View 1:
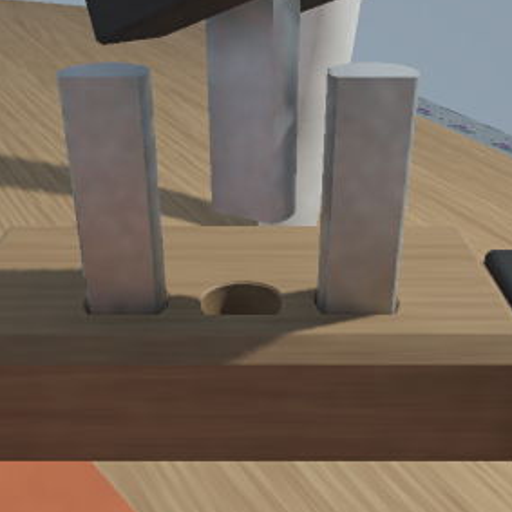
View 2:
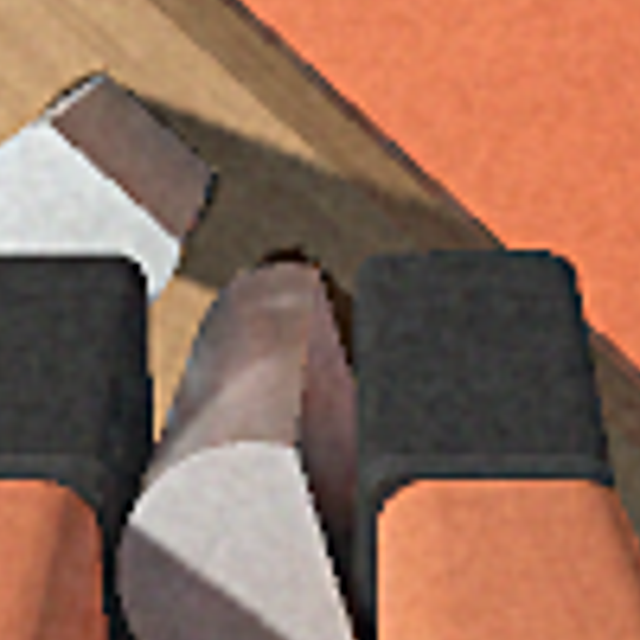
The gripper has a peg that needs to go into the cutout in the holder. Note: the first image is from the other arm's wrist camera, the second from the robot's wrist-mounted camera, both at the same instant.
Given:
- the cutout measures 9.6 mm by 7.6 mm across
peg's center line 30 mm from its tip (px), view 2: [262, 517]
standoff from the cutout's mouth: 11 mm
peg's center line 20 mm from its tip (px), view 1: [252, 14]
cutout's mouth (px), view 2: [313, 334]
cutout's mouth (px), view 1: [241, 300]
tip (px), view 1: [253, 209]
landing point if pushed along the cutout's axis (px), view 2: [292, 317]
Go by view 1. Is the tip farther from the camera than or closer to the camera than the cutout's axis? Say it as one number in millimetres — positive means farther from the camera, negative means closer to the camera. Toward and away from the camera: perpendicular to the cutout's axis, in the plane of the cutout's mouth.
0
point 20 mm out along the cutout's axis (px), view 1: [239, 132]
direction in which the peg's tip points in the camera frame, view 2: [0.02, -0.21, 0.98]
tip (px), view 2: [288, 356]
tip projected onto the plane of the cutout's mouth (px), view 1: [253, 300]
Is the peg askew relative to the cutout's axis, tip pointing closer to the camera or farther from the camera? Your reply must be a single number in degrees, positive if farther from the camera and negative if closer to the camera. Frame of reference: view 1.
-1
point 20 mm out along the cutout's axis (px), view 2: [309, 410]
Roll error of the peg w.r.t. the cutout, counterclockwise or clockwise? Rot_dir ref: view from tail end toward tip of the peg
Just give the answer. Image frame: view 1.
clockwise
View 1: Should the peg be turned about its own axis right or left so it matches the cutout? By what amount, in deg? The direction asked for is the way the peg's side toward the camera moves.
right, 31°
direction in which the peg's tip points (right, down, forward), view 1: [0.00, 0.89, 0.46]
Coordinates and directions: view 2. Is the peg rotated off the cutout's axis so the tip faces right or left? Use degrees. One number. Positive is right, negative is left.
1
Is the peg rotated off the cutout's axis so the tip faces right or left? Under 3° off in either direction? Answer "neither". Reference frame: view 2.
neither
